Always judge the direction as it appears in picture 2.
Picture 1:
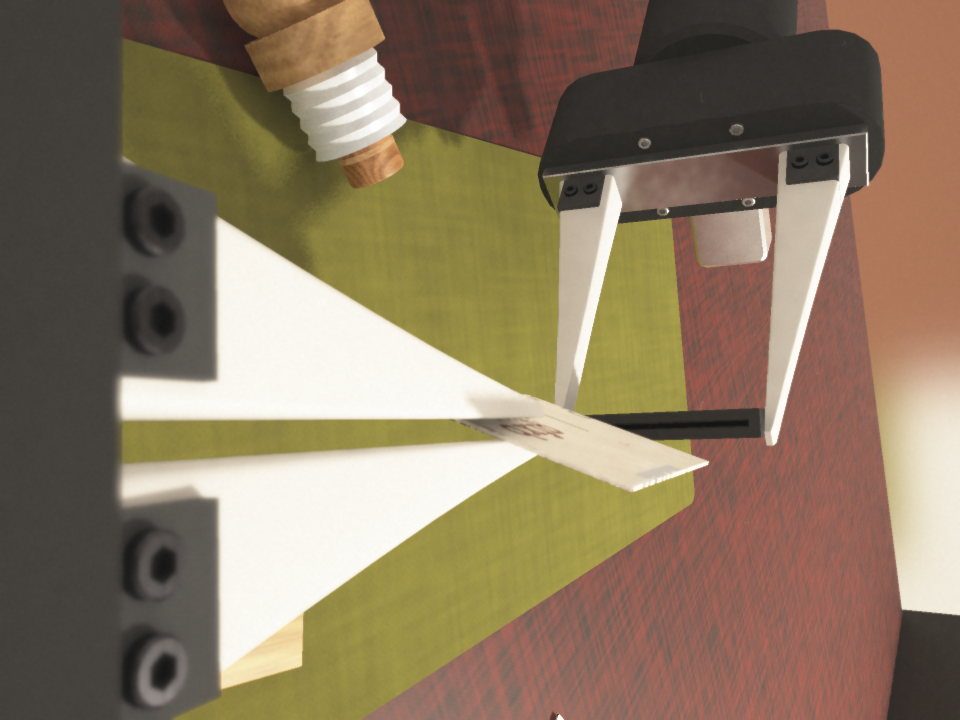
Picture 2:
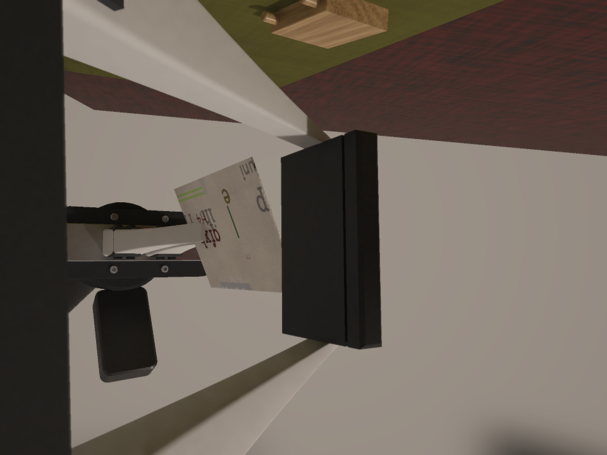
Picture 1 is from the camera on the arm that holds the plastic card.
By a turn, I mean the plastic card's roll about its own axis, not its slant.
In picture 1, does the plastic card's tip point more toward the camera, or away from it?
Away
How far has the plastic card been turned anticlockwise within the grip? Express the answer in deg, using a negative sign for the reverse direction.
+22
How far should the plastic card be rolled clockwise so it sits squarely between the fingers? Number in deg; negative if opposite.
+22
